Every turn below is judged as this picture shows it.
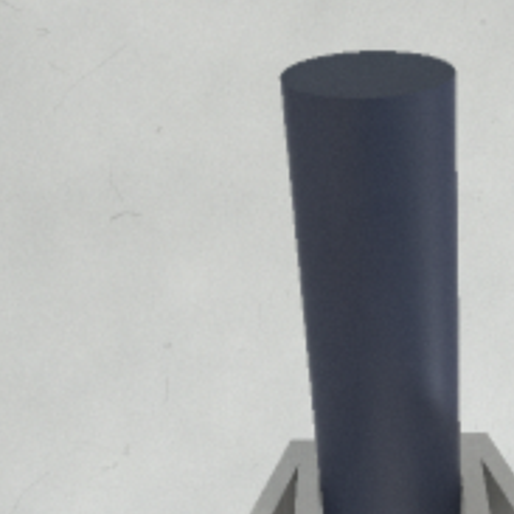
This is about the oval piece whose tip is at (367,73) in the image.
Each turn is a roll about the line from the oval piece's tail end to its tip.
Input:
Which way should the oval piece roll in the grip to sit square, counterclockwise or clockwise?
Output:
counterclockwise

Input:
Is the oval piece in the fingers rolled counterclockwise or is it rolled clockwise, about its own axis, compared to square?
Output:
clockwise
